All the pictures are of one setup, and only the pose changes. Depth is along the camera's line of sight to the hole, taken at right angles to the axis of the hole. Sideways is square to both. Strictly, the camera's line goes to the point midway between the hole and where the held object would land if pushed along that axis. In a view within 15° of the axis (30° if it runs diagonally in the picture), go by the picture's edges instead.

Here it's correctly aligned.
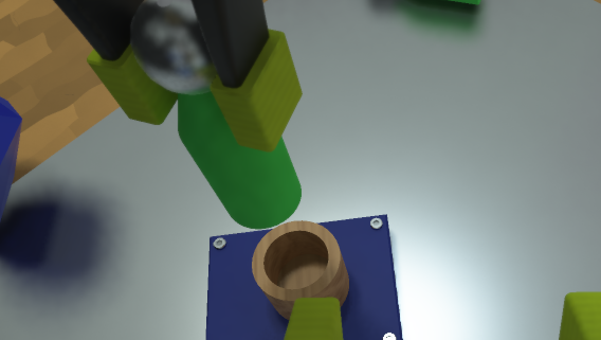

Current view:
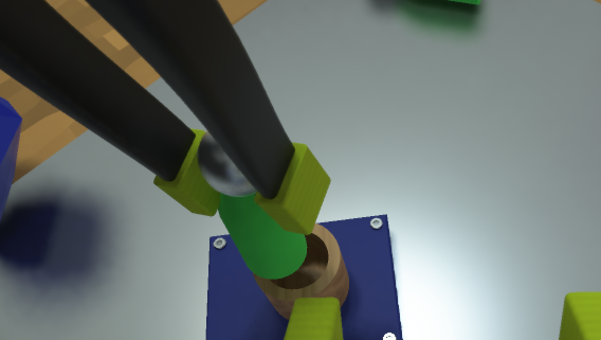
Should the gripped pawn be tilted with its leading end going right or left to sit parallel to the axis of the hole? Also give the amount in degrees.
Right, 3°
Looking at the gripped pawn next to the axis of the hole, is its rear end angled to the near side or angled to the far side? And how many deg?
Near side, 4°
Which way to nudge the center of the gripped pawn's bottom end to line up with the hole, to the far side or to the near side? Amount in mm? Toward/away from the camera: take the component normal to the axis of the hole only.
Near side, 4.6 mm
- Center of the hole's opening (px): (296, 259)
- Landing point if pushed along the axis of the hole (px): (279, 256)
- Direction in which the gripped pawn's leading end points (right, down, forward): [-0.06, 0.42, 0.91]
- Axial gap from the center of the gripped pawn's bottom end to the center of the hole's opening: 5.8 mm

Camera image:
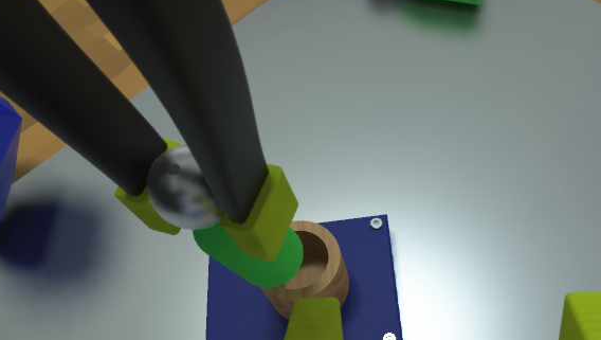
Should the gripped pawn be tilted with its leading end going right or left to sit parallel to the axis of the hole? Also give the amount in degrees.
Left, 7°
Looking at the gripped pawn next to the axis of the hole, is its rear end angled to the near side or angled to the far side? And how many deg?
Near side, 7°
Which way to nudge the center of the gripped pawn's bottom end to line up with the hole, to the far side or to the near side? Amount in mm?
Far side, 2.7 mm
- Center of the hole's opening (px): (296, 259)
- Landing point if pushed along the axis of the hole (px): (281, 273)
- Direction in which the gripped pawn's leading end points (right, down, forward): [0.06, 0.29, 0.95]
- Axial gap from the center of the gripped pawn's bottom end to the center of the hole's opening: 16.4 mm
